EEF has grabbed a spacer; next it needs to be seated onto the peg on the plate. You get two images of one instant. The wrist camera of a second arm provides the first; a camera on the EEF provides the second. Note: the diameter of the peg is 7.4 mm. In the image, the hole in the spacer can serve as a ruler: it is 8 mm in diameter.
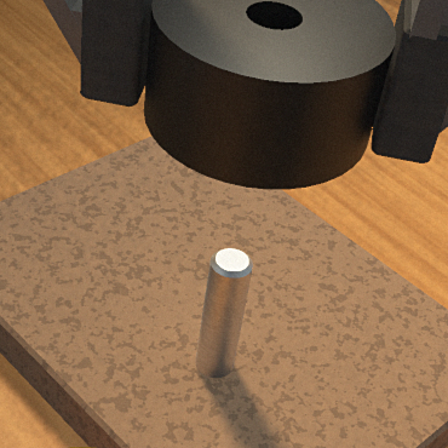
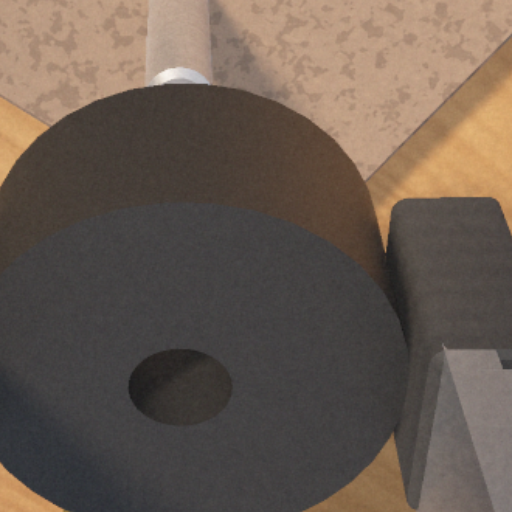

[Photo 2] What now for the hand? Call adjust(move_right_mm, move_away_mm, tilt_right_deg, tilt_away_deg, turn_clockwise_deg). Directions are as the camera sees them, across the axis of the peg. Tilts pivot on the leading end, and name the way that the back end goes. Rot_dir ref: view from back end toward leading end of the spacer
adjust(0.0, 0.3, 0, 0, 0)
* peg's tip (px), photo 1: x=232, y=259
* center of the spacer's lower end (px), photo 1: x=256, y=119
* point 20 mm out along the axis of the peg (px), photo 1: x=248, y=166
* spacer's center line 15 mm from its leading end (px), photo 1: x=271, y=31
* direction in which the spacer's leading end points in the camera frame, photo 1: [-0.11, 0.73, 0.67]
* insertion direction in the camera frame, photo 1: [-0.11, 0.74, 0.67]
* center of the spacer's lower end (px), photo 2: x=179, y=255
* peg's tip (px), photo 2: x=178, y=102
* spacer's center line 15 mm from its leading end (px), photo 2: x=180, y=366
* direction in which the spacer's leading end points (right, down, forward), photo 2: [0.09, -0.62, 0.78]
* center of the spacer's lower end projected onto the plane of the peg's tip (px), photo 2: x=178, y=100
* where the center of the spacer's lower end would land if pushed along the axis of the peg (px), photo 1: x=232, y=258
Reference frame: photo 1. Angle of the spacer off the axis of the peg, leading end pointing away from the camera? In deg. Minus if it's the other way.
0
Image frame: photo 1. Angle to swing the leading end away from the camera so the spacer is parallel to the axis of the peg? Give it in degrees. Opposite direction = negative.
0
